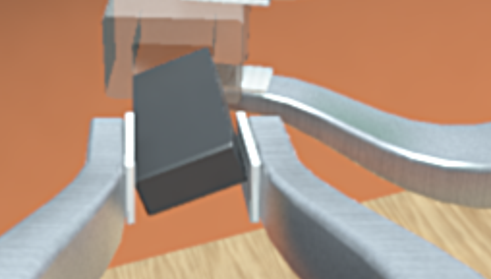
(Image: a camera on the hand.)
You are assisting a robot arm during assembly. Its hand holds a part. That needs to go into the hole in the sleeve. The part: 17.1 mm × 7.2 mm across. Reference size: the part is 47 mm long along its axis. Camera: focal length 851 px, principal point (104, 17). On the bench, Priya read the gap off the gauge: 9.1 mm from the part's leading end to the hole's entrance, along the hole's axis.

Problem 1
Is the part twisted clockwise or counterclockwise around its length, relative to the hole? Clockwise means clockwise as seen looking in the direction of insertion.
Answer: Counterclockwise

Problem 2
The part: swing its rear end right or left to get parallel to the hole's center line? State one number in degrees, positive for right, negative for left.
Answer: -6

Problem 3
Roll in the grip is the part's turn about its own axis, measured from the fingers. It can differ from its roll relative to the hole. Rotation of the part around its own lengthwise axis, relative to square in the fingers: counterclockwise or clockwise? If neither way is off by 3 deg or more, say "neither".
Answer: Counterclockwise

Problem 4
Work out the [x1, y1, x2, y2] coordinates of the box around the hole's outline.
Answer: [131, 43, 213, 77]

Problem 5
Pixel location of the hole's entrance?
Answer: (172, 60)

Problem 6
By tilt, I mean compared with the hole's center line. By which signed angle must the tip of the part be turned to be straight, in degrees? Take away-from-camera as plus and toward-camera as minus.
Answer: -10°

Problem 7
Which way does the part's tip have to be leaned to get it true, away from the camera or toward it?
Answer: Toward

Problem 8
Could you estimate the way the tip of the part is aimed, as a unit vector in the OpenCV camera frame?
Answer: [0.03, -0.29, 0.96]

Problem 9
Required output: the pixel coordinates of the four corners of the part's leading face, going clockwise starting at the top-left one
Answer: (134, 76), (206, 48), (217, 74), (145, 102)

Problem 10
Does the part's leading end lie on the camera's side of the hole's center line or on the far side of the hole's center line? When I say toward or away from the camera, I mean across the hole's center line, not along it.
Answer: Camera's side

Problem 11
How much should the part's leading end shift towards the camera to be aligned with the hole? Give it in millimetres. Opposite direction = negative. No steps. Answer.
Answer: -2

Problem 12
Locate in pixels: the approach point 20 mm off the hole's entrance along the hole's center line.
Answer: (164, 109)

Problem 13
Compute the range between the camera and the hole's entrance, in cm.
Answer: 18.7 cm

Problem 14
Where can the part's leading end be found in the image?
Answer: (175, 75)

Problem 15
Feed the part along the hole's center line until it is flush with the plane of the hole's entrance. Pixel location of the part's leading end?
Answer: (178, 54)

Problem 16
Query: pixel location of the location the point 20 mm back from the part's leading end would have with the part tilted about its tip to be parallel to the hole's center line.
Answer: (167, 128)

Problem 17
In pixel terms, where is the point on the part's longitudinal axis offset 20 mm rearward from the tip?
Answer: (180, 113)

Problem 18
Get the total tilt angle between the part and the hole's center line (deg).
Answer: 12
